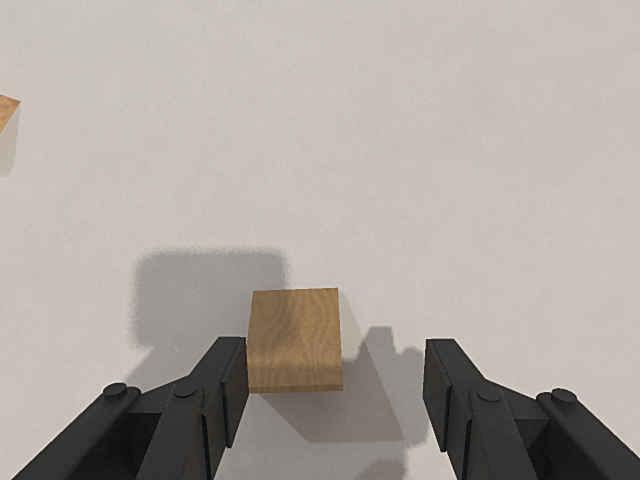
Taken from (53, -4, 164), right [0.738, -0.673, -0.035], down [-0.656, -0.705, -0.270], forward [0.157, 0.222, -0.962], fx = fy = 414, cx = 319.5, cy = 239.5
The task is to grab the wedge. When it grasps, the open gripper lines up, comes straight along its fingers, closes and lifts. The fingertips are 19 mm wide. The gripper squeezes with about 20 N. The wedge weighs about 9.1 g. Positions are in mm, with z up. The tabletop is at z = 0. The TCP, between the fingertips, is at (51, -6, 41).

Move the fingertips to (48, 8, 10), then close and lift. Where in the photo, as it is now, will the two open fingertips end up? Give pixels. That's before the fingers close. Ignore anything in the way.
(232, 340) and (369, 341)

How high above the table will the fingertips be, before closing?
10 mm

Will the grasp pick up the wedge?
Yes

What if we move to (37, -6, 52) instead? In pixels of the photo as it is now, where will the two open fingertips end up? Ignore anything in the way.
(195, 407) and (392, 410)
